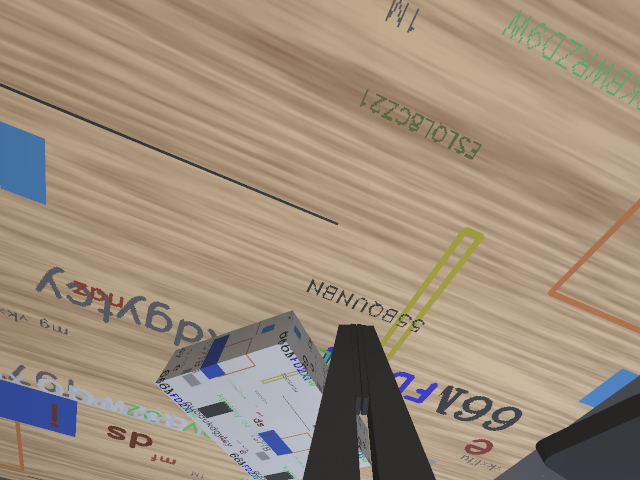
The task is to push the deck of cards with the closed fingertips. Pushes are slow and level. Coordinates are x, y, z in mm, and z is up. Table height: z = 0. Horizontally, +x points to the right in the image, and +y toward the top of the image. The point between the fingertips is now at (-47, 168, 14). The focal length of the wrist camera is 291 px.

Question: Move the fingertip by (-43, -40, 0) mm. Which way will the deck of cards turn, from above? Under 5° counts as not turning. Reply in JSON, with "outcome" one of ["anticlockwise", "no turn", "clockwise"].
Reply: {"outcome": "anticlockwise"}
